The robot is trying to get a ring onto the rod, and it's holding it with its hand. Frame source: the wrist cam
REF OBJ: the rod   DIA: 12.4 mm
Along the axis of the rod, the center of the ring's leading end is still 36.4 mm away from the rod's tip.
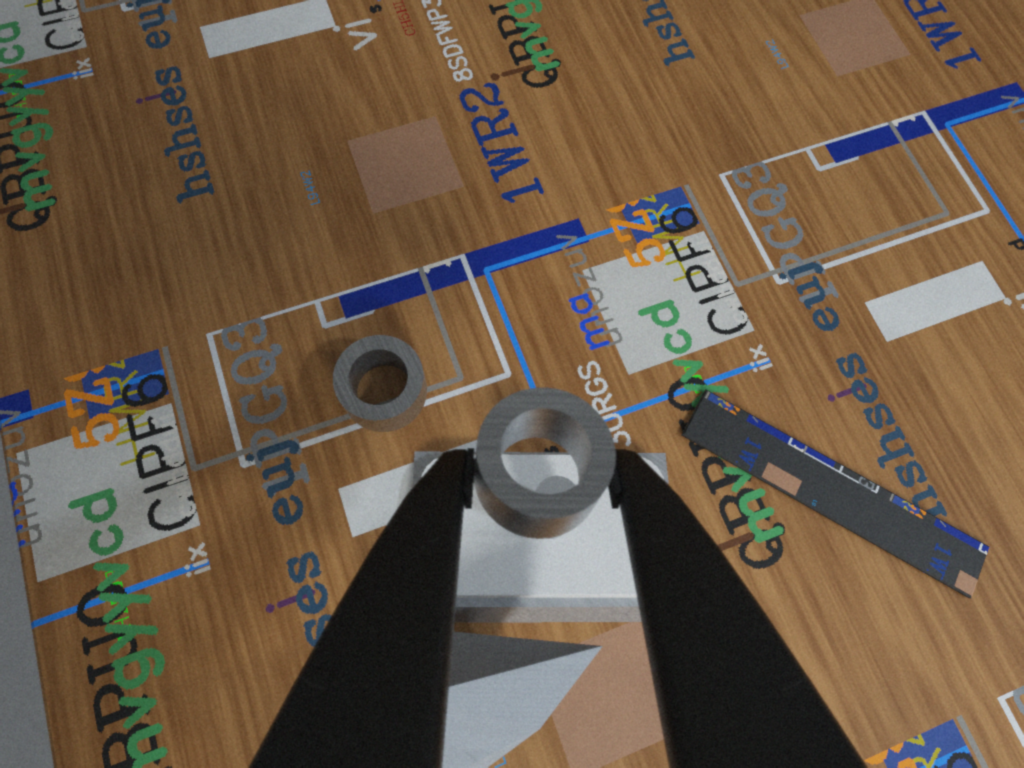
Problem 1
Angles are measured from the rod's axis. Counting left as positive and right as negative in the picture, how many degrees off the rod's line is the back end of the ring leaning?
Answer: -2.5°

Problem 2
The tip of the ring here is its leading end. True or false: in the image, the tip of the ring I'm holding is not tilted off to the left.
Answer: False

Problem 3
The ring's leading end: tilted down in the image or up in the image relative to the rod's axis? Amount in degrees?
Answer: Down, 2.9°

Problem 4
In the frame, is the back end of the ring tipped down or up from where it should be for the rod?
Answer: up

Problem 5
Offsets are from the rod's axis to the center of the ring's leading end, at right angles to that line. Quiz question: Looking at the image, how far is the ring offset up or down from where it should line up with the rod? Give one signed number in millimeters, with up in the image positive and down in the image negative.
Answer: -4.9 mm

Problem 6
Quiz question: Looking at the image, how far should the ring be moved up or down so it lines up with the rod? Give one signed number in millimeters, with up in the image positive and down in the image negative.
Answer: +4.9 mm

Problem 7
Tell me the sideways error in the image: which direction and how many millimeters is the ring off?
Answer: Left, 8.4 mm

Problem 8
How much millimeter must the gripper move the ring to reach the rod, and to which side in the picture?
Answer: 8.4 mm to the right

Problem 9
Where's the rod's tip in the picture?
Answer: (557, 497)

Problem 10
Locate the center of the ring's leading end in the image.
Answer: (537, 476)

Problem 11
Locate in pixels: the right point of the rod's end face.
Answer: (580, 498)

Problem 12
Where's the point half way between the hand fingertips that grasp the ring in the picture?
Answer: (539, 456)

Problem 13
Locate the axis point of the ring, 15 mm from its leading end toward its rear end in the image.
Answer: (546, 450)

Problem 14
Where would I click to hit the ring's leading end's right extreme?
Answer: (599, 477)

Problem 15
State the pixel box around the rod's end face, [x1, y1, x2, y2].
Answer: [534, 475, 580, 520]

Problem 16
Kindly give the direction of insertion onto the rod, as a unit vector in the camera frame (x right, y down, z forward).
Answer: [-0.04, 0.41, 0.91]

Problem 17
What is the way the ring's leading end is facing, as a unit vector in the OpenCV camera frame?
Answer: [-0.09, 0.46, 0.89]

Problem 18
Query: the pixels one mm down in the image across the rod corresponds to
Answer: 3.6

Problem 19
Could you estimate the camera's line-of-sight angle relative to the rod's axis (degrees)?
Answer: 16.1°

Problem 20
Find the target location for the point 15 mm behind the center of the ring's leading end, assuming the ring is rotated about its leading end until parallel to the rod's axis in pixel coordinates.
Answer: (542, 454)

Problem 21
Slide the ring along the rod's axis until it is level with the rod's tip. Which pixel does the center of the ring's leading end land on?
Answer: (526, 515)

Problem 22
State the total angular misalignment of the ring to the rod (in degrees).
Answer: 3.8°
